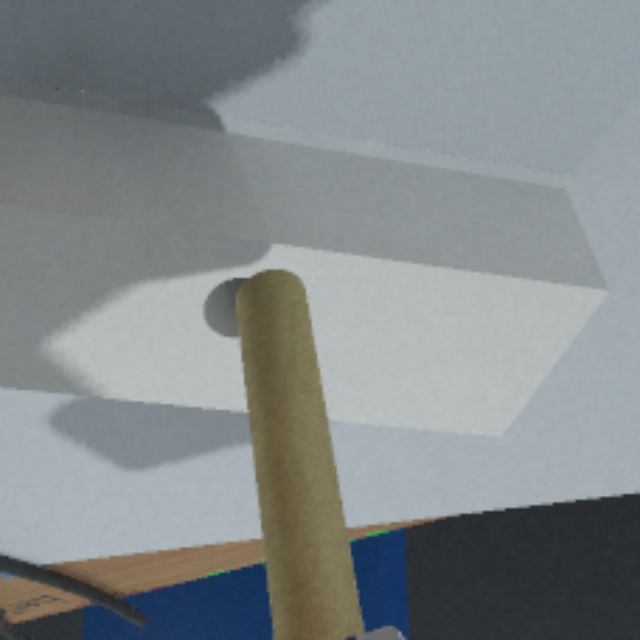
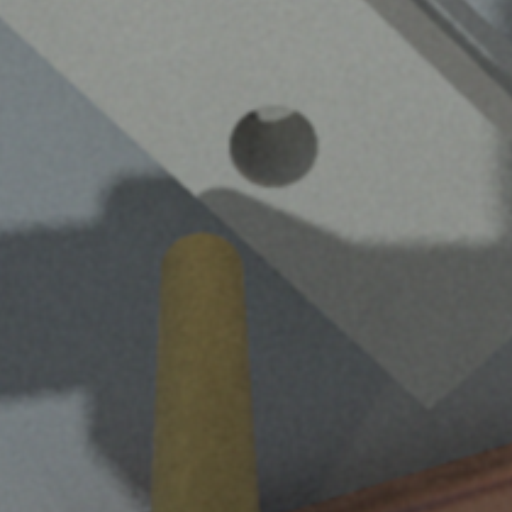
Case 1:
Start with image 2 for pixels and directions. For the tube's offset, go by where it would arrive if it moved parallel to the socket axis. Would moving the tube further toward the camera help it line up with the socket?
Yes
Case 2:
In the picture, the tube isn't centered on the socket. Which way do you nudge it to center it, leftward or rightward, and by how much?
Rightward, 7.7 mm
